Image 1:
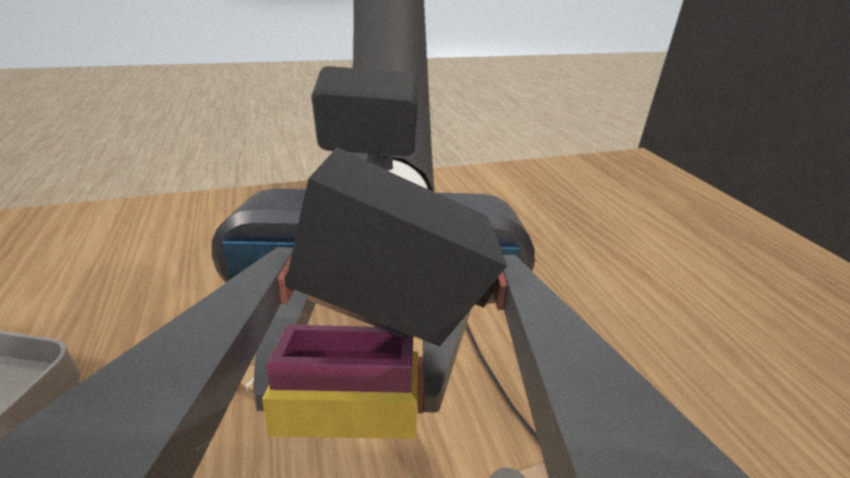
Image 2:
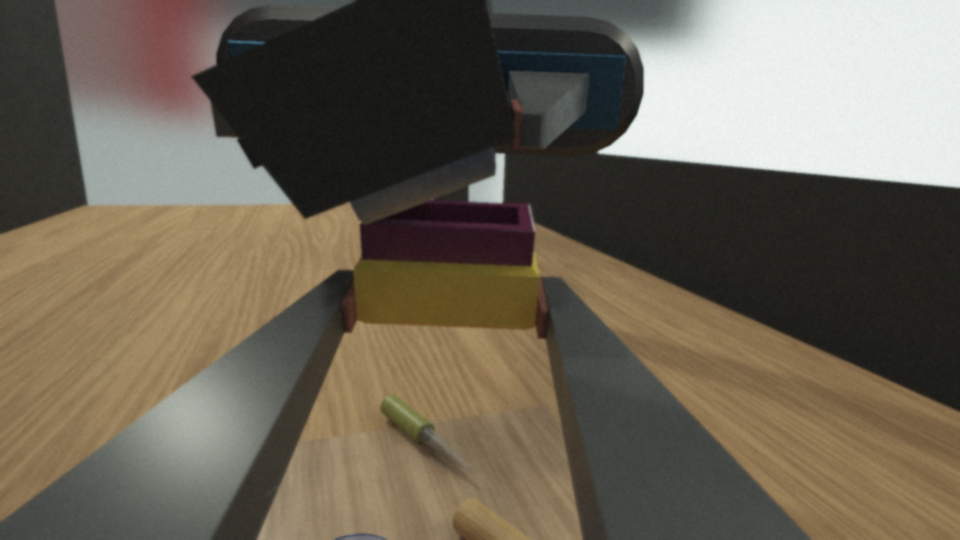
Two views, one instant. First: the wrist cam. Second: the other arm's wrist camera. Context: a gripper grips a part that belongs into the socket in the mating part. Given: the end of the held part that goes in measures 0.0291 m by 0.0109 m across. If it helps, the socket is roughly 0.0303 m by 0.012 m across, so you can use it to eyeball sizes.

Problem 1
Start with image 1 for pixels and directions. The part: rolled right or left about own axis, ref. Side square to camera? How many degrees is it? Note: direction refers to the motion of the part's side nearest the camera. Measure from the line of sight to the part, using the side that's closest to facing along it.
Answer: Right, 6°
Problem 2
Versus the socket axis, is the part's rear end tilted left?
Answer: No
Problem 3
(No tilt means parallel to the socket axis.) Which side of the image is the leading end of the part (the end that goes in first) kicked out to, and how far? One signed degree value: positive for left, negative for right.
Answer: 23°
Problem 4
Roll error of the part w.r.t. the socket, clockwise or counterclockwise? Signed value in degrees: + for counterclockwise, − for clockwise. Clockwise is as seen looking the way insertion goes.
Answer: 0
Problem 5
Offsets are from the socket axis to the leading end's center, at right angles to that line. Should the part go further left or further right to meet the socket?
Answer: left
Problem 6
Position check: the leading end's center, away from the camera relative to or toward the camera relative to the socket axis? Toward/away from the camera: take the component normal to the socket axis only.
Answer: Away
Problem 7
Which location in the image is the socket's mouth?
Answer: [345, 343]
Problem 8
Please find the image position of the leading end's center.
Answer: [360, 309]
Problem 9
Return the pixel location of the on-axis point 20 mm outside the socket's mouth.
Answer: [342, 277]
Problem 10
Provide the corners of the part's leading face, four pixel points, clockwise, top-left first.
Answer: [317, 282], [407, 318], [406, 338], [308, 300]
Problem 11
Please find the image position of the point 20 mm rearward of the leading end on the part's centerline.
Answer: [390, 249]
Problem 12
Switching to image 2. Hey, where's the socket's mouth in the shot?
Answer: [450, 212]
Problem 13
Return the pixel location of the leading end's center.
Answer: [431, 192]
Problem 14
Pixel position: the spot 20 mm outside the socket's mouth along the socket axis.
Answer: [451, 119]
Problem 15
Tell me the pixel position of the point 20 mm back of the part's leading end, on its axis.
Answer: [388, 96]
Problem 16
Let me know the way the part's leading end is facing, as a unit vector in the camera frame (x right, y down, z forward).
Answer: [0.36, 0.84, 0.41]
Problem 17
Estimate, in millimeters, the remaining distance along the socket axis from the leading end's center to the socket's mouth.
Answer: 6 mm
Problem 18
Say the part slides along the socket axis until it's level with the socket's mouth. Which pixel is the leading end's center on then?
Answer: [431, 222]
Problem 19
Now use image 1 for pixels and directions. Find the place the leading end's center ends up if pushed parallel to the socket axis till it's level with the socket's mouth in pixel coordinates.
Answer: [361, 329]
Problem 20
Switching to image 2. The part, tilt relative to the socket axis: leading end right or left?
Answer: Right
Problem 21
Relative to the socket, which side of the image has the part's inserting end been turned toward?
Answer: Right
